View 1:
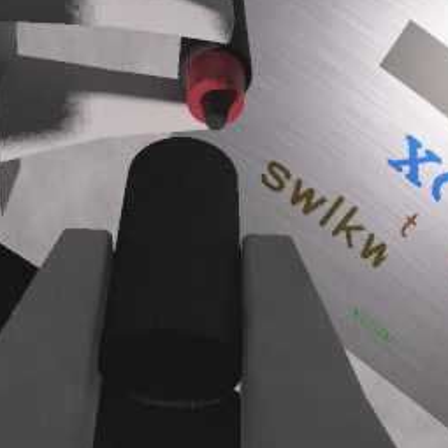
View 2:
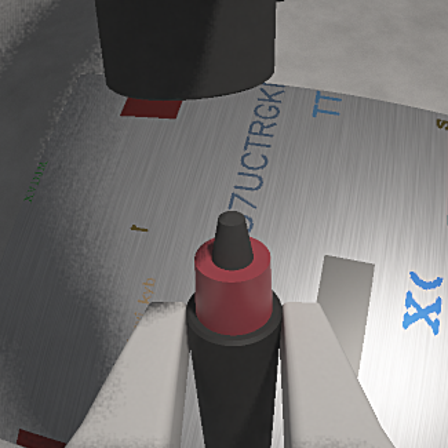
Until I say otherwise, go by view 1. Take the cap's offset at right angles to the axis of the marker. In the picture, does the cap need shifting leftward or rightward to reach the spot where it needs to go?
It needs shifting rightward.
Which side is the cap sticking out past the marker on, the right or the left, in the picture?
left
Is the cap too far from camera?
No
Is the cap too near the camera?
Yes
